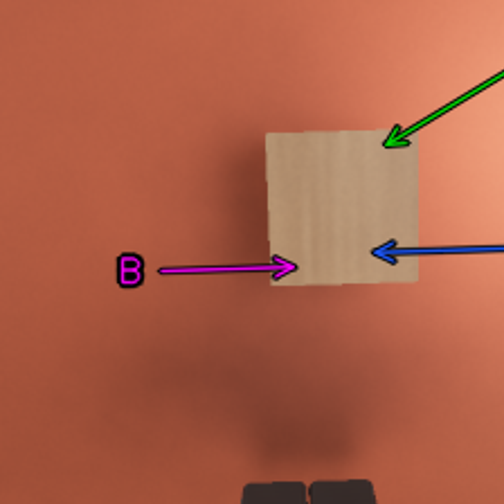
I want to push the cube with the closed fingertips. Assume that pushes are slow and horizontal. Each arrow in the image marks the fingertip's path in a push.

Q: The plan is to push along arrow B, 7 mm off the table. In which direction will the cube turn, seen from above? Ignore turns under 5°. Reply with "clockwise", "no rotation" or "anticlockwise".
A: anticlockwise
